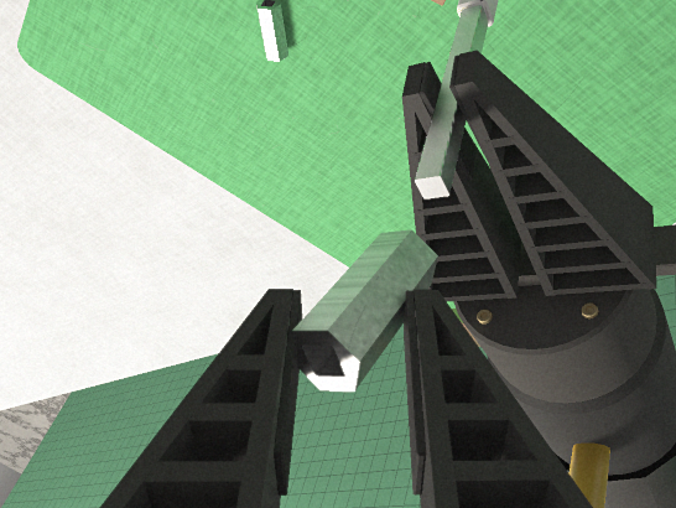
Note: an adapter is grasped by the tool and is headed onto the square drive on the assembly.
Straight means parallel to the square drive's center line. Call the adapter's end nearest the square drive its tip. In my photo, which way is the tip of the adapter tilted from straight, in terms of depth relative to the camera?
Away from the camera
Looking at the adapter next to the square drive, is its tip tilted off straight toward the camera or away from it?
Its tip is tilted off away from the camera.
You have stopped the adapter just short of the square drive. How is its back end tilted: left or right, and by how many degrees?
Left, 16°
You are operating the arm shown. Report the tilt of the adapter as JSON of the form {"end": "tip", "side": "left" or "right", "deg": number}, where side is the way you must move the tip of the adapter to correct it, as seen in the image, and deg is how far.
{"end": "tip", "side": "left", "deg": 16}
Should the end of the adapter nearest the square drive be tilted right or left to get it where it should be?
left
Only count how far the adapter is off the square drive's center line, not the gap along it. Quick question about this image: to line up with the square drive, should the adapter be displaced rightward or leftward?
It should be displaced rightward.
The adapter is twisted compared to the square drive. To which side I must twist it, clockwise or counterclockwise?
Clockwise
